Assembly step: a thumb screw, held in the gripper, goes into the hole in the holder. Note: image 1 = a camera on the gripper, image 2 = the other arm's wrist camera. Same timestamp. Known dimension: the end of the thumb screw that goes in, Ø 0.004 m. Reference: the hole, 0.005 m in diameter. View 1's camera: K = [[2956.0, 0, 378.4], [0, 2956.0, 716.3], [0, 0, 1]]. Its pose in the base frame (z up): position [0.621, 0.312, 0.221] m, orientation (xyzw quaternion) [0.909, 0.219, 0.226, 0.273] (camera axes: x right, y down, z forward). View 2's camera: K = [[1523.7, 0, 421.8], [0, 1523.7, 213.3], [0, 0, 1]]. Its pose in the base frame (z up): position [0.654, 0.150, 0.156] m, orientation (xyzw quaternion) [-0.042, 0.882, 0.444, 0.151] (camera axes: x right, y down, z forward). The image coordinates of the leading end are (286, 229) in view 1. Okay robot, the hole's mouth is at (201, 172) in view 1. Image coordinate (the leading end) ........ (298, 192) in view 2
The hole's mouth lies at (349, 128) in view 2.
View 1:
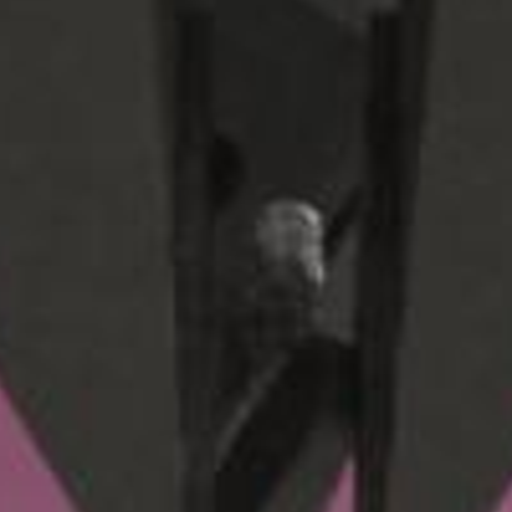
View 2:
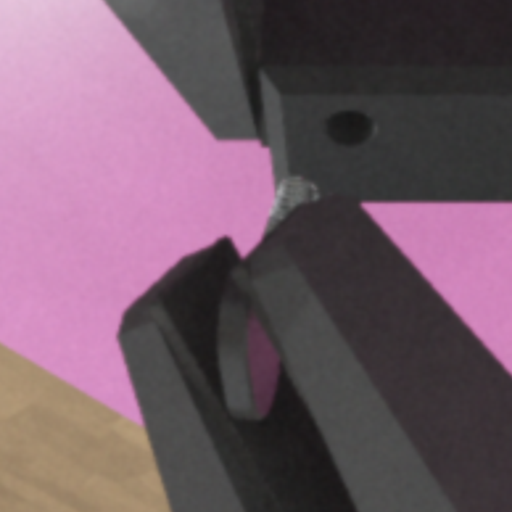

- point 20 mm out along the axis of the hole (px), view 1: (194, 295)
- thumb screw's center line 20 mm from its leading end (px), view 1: (283, 450)
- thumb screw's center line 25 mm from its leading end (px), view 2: (239, 380)
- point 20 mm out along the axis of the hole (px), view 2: (342, 300)
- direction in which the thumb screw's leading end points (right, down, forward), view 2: [0.13, -0.63, 0.76]
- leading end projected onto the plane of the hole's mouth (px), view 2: (301, 140)
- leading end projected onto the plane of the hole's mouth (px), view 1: (286, 192)

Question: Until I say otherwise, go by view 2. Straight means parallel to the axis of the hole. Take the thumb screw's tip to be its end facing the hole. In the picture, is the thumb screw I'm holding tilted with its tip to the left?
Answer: No

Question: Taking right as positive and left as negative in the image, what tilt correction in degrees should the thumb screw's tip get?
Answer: -9°

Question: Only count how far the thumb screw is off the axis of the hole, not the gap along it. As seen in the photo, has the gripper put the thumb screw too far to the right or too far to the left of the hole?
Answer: It has put it too far to the left.

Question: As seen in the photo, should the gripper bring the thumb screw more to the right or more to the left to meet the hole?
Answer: It should bring it more to the right.

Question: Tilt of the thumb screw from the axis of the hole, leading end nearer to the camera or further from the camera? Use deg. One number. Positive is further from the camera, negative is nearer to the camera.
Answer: +12

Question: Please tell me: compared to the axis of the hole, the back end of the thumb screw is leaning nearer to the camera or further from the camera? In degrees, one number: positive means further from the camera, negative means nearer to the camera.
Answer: -12

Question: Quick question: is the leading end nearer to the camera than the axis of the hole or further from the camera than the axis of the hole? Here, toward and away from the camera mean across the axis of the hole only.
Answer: further
